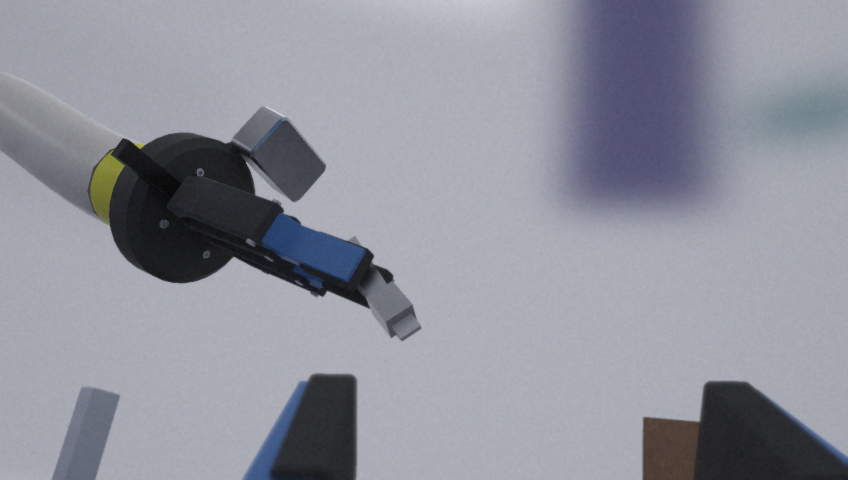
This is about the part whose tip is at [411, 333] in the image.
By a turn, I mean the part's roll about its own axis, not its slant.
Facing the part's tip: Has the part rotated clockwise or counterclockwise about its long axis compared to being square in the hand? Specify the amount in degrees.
Clockwise, 16°
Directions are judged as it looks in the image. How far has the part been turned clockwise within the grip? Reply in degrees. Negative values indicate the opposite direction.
16
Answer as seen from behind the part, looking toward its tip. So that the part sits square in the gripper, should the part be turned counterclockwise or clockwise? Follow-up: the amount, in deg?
Clockwise, 16°
